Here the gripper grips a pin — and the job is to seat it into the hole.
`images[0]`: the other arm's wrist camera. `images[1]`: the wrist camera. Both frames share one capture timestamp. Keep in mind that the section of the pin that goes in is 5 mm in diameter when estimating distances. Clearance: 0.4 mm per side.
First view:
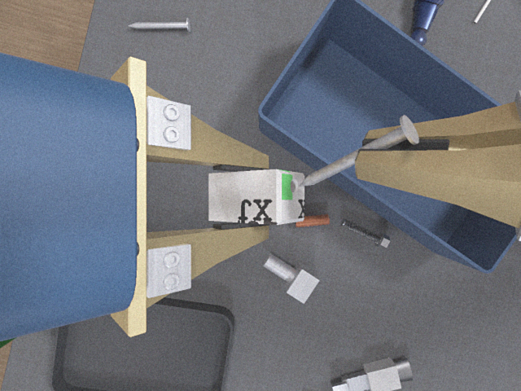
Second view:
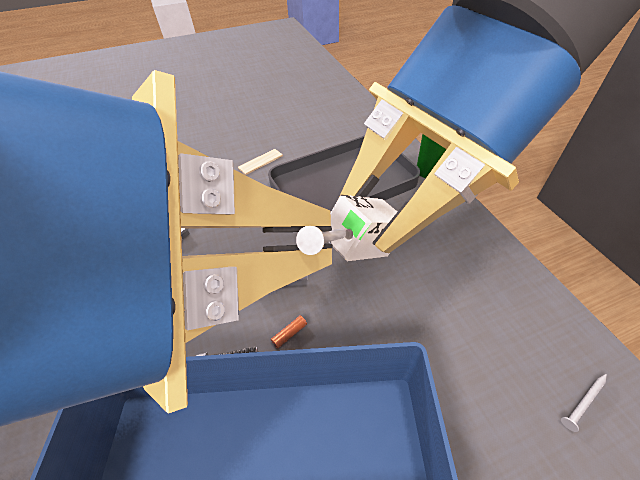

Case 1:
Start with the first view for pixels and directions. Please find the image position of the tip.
(299, 185)
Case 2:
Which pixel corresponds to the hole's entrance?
(294, 186)
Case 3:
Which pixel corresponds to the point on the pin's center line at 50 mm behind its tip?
(398, 135)
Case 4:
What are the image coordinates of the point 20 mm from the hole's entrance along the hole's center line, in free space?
(332, 185)
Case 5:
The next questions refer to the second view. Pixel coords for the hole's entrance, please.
(347, 234)
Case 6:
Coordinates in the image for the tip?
(345, 232)
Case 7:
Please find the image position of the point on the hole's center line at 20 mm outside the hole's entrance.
(323, 234)
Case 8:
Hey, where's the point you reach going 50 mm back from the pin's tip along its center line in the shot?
(313, 239)
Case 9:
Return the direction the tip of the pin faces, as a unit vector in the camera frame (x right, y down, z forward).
[0.29, -0.08, 0.96]
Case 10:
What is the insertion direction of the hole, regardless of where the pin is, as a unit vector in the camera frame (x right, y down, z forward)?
[0.64, -0.03, 0.77]
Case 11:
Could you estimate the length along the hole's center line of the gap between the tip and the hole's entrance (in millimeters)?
3.7 mm
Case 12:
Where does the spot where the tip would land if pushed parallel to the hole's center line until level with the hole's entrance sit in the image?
(349, 232)
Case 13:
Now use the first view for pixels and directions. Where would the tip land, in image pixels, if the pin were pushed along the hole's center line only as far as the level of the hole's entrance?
(292, 185)
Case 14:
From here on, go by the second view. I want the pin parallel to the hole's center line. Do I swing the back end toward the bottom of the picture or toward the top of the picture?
up
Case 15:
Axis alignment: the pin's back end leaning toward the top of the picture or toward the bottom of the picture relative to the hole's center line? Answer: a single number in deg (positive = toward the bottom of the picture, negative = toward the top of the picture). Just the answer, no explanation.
+3
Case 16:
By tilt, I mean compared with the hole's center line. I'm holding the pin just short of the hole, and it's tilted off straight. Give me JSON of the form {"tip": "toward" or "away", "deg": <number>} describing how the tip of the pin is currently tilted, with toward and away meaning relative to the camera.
{"tip": "away", "deg": 23}
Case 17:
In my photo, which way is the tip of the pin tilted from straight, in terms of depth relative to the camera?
Away from the camera
